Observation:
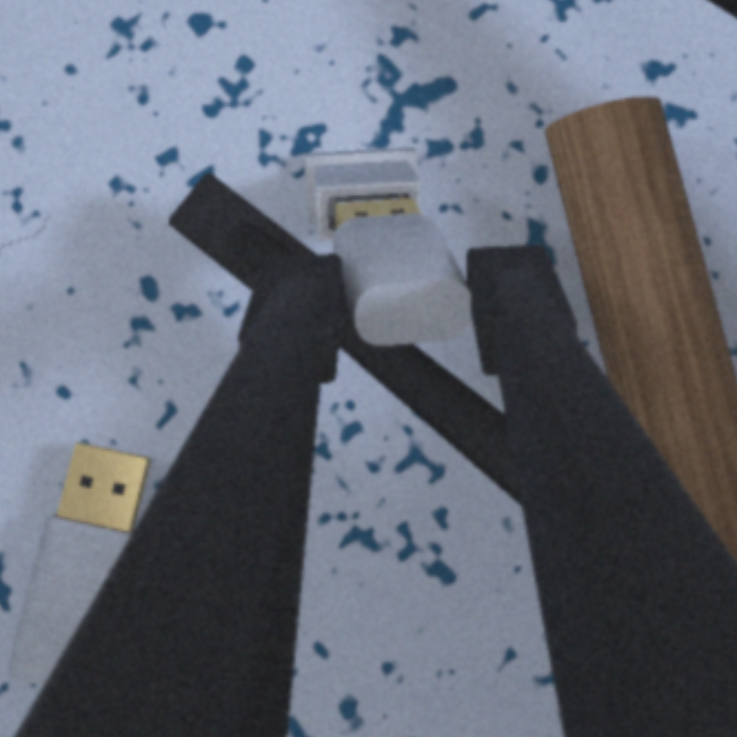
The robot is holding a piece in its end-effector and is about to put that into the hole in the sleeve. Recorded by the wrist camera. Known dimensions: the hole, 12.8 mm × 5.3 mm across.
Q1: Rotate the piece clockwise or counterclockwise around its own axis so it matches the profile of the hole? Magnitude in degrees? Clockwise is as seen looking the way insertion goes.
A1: 0°

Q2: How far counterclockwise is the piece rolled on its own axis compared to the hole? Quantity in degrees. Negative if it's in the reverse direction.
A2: 0

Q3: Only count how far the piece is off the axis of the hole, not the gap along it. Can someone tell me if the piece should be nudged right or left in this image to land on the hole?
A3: It should be nudged left.

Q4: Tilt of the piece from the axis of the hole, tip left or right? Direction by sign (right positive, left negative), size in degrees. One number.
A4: -5

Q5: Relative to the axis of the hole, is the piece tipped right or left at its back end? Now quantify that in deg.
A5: 5° right

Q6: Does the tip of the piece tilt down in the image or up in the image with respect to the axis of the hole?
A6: Up

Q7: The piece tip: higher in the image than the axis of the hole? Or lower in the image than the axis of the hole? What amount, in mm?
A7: 0.0 mm
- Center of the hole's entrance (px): (369, 211)
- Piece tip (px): (374, 214)
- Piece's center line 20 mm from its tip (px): (394, 263)
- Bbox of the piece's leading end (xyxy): [334, 197, 414, 231]
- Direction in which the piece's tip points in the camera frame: [-0.15, -0.34, 0.93]
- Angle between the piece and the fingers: 9°
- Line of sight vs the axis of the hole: 11°
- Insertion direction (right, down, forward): [-0.07, -0.19, 0.98]
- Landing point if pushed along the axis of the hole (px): (373, 211)
